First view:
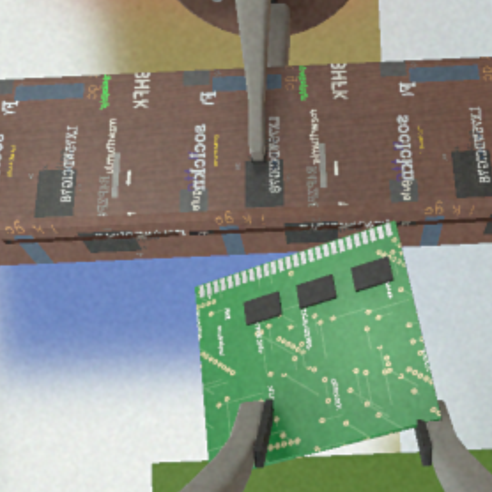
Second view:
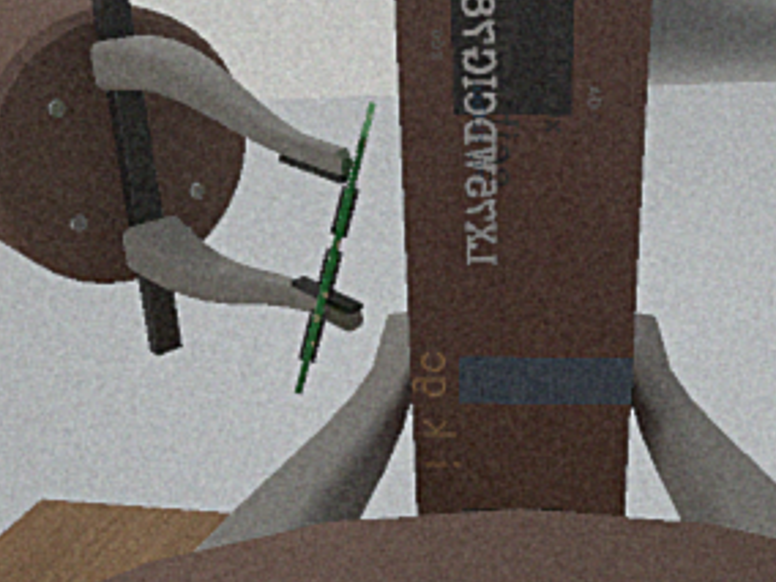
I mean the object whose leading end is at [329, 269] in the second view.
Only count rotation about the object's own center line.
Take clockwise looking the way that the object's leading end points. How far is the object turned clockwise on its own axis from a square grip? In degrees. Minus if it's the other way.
-17

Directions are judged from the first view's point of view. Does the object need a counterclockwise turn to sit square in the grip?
No

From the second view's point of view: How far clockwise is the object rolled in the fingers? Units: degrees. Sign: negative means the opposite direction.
+17

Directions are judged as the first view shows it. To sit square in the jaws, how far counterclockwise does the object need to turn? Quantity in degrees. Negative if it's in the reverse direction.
-17
